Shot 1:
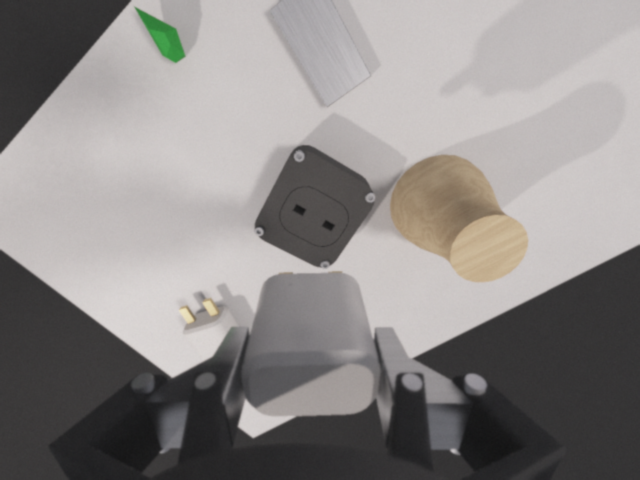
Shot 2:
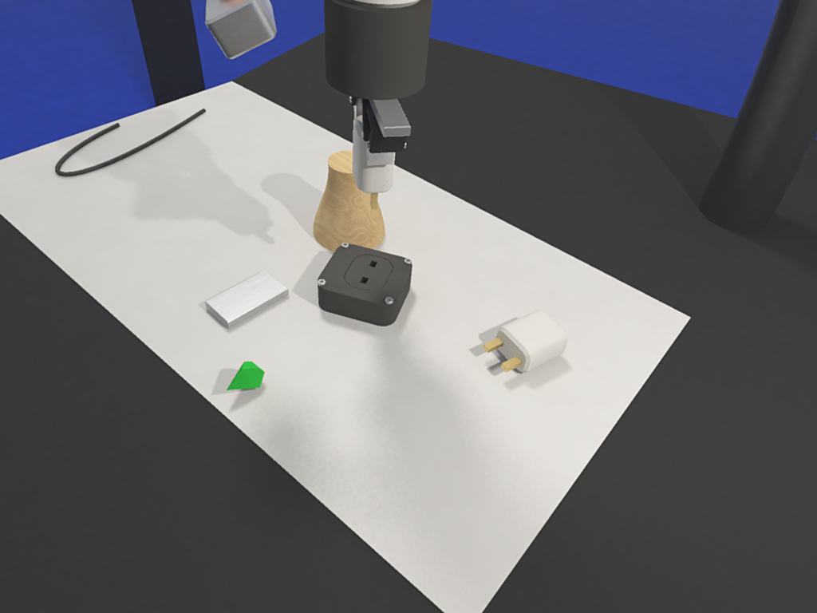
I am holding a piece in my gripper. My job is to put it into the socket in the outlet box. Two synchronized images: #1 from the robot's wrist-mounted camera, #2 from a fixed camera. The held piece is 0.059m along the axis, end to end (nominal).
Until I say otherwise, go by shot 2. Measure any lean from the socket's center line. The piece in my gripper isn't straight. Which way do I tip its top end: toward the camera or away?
Toward the camera.
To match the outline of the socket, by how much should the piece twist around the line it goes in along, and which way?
Clockwise, 30°.
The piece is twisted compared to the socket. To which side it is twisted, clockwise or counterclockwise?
Counterclockwise
